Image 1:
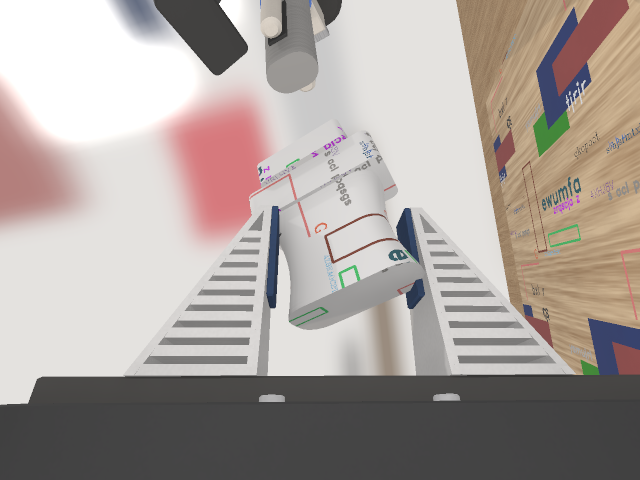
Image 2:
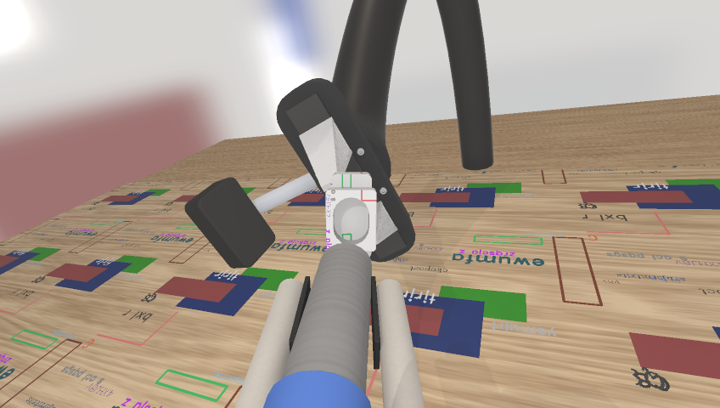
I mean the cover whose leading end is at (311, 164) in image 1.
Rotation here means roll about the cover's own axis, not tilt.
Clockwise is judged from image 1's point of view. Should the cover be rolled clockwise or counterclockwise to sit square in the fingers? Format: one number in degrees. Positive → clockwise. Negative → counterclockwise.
30.3

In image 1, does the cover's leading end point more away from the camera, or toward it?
away

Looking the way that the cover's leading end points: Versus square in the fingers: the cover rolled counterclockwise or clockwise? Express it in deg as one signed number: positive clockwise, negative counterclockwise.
-30.3

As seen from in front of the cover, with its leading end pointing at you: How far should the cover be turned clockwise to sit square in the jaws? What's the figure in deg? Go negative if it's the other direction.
-30.3

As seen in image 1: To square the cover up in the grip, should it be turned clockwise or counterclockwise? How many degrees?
30.3° clockwise
